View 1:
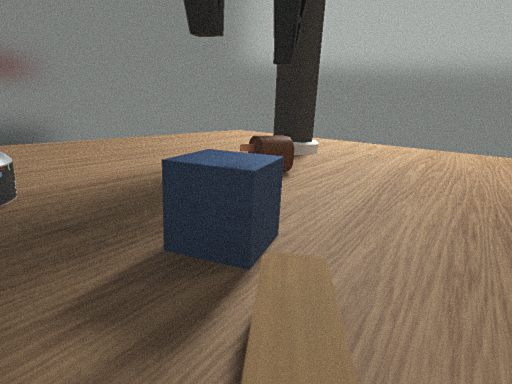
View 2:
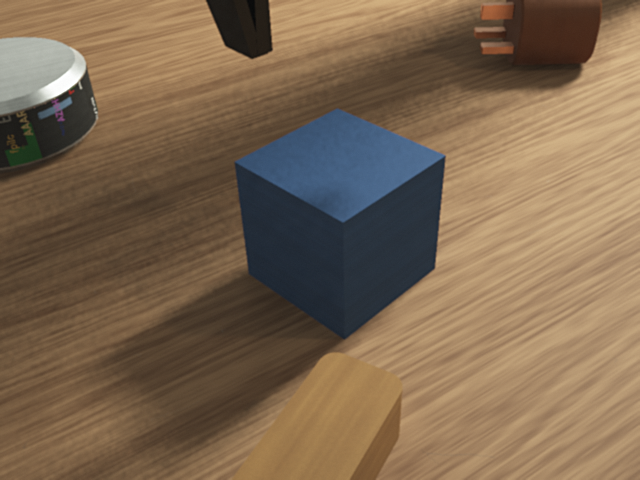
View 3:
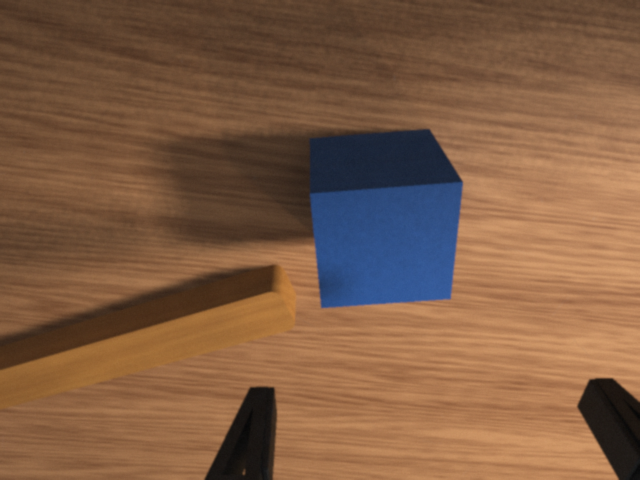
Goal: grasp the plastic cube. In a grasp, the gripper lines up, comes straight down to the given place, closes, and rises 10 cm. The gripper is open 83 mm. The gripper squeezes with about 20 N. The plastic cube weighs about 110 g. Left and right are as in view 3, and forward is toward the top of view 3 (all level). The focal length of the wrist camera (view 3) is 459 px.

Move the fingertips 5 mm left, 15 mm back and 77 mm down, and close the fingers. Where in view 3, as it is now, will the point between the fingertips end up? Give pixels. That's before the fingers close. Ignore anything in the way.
[373, 269]

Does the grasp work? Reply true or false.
true

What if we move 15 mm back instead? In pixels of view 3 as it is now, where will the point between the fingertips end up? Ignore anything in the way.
[422, 430]

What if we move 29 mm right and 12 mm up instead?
[558, 435]

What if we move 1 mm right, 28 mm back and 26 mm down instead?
[405, 387]

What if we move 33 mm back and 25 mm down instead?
[402, 396]
